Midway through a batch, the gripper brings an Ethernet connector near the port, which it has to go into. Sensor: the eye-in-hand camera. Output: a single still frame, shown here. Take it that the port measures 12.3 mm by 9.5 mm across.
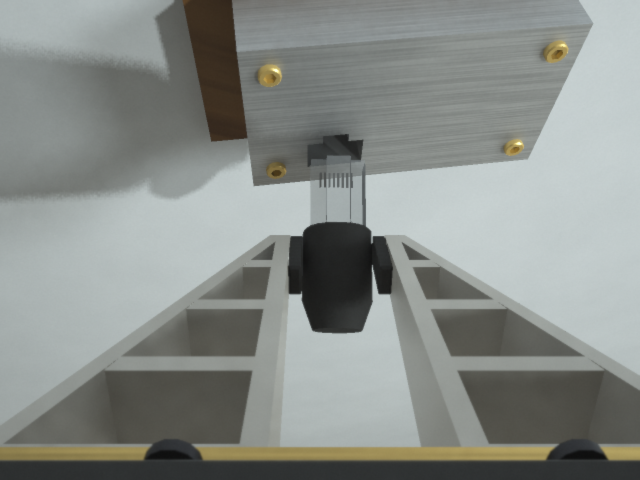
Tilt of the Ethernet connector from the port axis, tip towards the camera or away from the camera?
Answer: towards

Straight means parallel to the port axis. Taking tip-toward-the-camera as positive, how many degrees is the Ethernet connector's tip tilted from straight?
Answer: 16 degrees

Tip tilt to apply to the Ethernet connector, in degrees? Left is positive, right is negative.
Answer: +11°

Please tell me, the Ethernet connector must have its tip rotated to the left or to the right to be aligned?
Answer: To the left.

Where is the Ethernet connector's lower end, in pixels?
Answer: (337, 165)

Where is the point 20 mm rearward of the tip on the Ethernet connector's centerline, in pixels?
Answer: (337, 253)

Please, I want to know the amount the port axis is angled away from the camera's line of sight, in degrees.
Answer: 49

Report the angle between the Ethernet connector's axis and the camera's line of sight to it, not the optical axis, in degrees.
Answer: 67

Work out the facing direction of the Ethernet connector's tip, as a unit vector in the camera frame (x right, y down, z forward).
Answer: [0.01, -0.96, 0.27]

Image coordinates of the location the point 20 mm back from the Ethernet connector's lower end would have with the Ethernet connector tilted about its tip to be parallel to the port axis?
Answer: (352, 240)

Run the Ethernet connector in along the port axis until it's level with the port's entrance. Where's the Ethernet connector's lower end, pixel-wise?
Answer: (334, 153)
